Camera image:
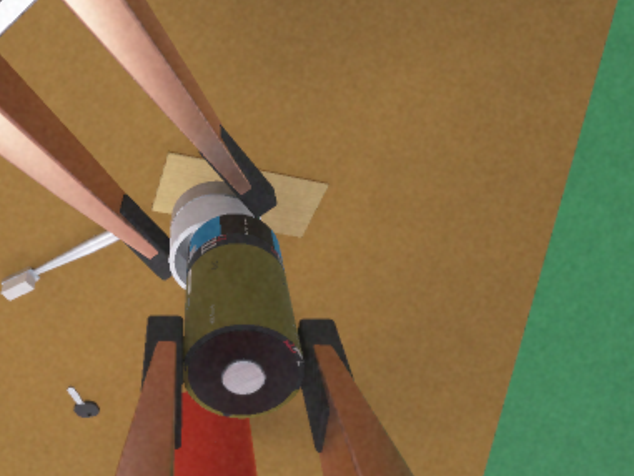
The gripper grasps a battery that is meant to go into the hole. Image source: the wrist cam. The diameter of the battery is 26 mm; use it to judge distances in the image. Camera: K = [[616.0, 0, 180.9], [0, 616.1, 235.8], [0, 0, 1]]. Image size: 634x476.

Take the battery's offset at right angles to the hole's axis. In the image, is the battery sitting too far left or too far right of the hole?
Right
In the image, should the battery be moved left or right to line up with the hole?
Left
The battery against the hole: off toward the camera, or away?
toward the camera
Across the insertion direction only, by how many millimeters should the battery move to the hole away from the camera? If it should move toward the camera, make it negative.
+7.7 mm
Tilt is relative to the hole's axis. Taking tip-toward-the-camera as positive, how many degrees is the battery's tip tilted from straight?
-4 degrees
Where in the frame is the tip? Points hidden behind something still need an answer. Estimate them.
(233, 253)
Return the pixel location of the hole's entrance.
(218, 261)
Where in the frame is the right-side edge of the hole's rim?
(262, 258)
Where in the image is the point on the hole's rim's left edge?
(174, 265)
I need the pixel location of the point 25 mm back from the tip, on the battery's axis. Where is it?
(237, 305)
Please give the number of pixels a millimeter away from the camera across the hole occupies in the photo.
2.7
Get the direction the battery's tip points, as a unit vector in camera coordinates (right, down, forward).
[0.03, -0.49, 0.87]
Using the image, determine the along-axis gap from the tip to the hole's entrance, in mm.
7.4
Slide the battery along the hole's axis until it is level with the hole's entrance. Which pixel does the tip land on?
(232, 239)
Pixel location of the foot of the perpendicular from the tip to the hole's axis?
(219, 276)
